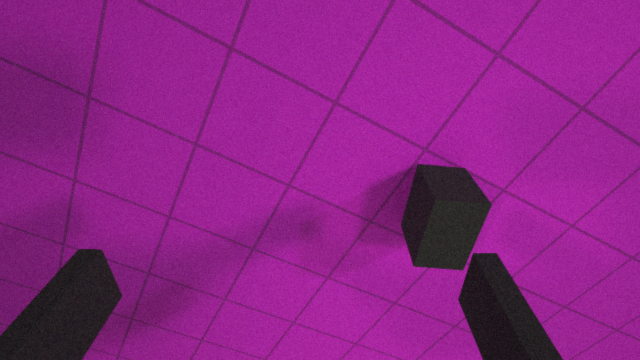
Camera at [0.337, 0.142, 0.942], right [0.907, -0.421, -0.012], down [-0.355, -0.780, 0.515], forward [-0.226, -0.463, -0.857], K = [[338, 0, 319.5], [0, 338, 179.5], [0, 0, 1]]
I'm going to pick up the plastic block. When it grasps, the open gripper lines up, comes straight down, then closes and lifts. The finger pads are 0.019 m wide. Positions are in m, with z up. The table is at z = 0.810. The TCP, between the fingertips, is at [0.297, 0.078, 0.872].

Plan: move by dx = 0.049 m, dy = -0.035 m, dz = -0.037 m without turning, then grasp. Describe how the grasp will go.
It's held firmly, and lifts cleanly.
